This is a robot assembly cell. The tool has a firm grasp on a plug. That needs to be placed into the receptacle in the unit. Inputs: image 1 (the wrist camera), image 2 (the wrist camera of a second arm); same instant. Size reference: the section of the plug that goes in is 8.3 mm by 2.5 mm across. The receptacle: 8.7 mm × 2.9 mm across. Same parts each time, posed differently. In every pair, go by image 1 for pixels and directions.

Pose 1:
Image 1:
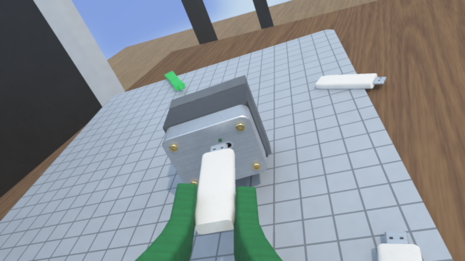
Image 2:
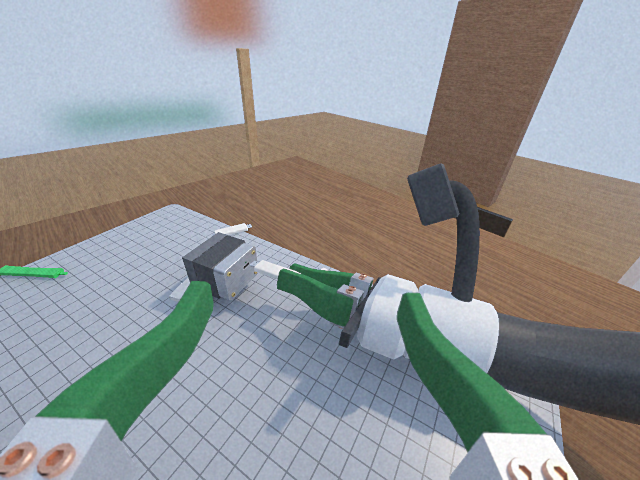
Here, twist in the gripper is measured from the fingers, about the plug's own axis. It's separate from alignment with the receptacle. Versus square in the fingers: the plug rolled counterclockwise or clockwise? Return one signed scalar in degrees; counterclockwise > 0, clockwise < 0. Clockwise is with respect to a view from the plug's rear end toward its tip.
17.9

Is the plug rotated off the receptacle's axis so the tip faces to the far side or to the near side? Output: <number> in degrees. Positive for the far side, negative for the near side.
0.0

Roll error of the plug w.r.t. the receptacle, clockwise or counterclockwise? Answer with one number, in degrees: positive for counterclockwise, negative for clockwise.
-6.1

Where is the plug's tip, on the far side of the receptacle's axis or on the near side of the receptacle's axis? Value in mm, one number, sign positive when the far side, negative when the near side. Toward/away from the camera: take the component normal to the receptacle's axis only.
-5

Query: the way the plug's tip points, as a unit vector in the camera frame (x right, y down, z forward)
[0.00, -0.52, 0.85]

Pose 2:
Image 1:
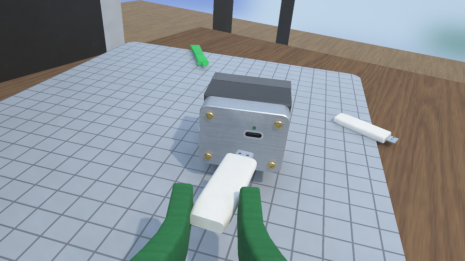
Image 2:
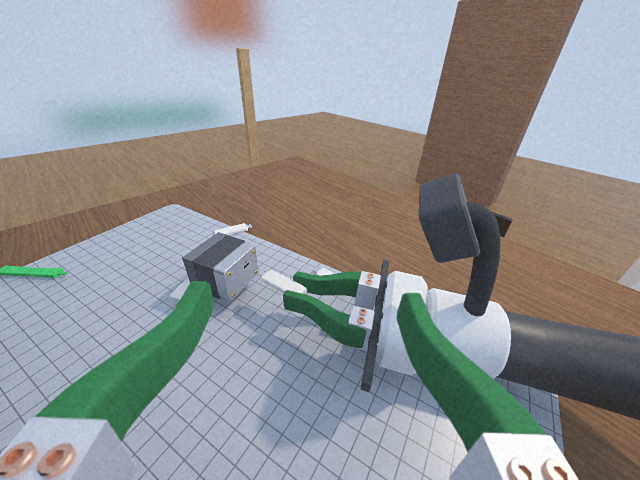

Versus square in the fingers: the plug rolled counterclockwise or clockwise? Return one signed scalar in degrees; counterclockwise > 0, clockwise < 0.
-0.4

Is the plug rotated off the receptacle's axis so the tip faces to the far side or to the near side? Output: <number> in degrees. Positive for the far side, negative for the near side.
1.0

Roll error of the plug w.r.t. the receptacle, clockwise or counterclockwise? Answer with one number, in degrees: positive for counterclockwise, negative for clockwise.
0.0

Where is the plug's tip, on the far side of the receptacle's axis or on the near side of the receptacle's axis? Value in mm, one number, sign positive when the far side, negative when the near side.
0

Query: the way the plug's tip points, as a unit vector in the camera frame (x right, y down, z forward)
[0.31, -0.44, 0.84]
